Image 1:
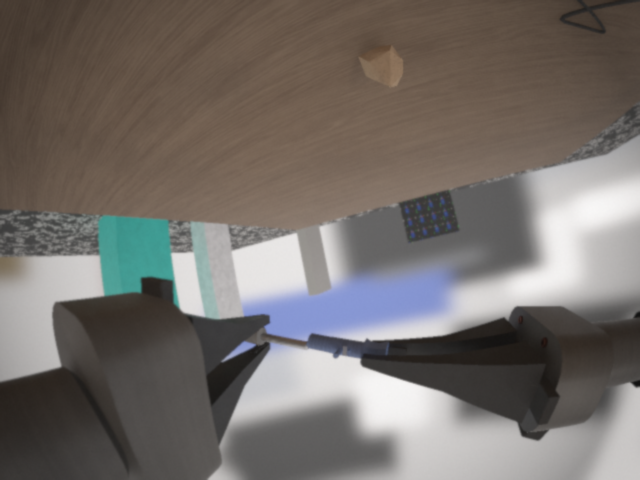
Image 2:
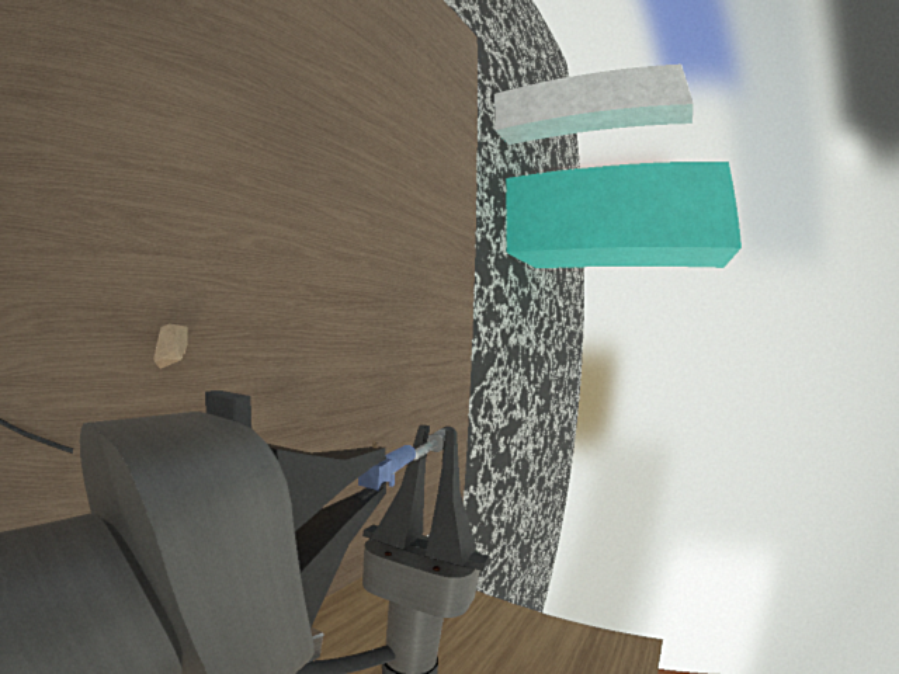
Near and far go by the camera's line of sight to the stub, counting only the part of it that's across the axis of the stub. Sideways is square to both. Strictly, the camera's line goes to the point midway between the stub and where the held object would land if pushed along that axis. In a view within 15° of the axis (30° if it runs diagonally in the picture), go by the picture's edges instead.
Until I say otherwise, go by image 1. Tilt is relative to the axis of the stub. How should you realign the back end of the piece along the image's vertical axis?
Tilt it up
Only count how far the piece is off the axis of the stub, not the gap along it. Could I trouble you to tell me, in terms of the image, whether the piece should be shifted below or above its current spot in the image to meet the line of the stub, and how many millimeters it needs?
Below, 3.2 mm
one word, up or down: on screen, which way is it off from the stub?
up
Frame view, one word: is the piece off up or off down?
up
